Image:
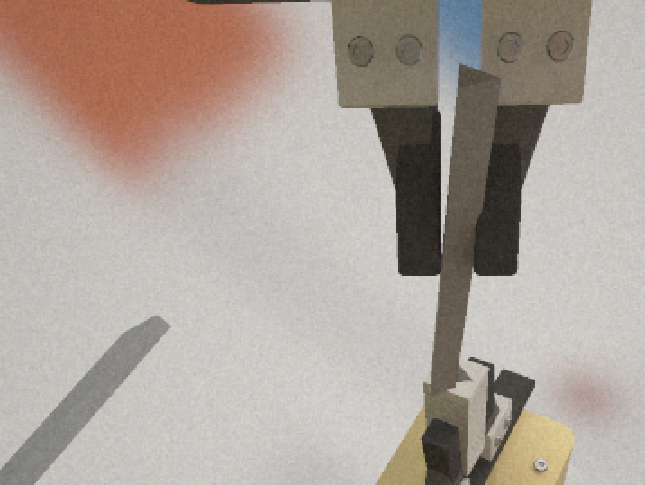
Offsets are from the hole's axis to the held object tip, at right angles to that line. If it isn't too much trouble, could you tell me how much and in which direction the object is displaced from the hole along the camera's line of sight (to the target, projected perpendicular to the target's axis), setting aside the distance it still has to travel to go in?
9.0 mm toward the camera

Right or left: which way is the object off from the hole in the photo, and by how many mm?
Left, 4.8 mm

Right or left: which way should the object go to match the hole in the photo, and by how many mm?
Right, 4.8 mm

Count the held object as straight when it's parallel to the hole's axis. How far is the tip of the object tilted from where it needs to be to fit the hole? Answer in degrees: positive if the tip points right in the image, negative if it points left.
-5°

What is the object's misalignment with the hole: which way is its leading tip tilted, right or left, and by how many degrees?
Left, 5 degrees

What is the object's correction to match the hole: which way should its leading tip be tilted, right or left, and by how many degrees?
Right, 5 degrees

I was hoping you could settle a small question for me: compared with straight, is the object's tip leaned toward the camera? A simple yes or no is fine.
No

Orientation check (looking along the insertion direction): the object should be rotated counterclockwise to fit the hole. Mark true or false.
False

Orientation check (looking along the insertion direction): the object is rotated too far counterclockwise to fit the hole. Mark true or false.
True
